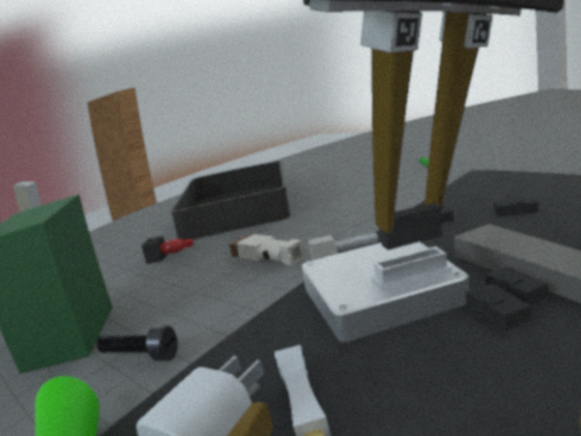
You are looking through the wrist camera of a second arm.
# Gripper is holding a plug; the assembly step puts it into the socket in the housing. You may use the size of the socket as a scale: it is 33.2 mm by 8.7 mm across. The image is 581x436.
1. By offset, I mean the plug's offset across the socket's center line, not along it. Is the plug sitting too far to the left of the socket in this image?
No

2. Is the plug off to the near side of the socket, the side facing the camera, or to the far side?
far

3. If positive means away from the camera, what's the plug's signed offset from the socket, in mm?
+8.3 mm

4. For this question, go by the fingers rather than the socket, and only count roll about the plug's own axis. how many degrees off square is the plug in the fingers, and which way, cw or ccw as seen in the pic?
22° cw
